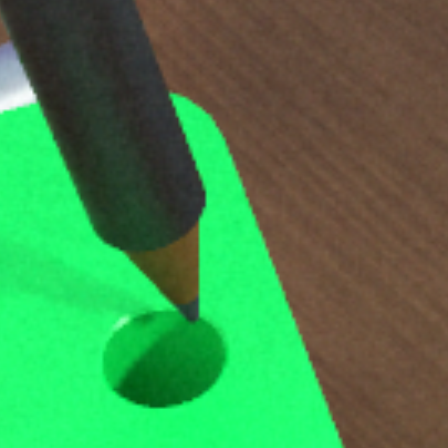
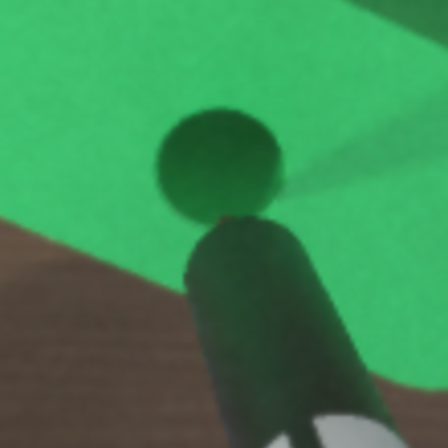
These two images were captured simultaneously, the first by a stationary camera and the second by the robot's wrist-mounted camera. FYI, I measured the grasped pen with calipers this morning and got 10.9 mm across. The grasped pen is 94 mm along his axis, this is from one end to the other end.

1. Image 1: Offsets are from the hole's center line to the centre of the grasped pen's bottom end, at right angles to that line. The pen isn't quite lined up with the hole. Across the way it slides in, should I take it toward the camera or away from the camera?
toward
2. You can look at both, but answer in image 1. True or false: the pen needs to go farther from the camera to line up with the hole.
False
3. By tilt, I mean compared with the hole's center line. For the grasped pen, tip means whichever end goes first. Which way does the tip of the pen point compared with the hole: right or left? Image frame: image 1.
Right
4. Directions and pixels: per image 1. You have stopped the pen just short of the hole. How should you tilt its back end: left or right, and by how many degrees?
Right, 8°
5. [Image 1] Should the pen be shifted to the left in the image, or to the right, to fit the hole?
It should be shifted to the left.
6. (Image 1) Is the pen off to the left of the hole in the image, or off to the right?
It's off to the right.
